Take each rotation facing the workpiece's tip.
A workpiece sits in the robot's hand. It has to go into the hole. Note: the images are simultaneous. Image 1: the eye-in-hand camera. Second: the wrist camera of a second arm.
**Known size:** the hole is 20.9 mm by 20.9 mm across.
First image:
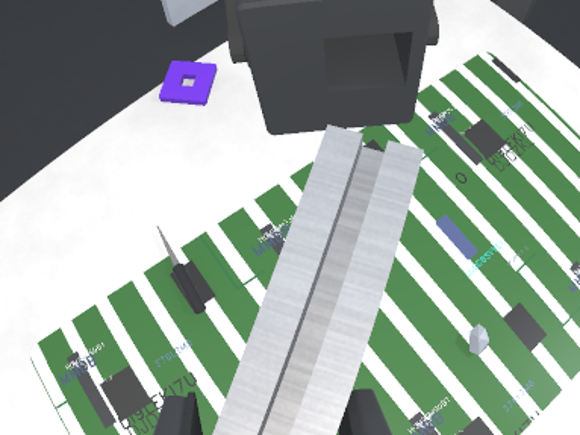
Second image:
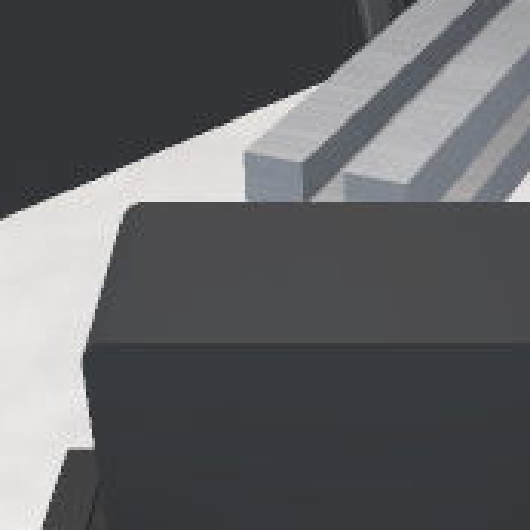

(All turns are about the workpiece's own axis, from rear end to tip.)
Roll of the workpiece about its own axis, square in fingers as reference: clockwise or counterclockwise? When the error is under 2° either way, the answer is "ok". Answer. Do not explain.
Clockwise
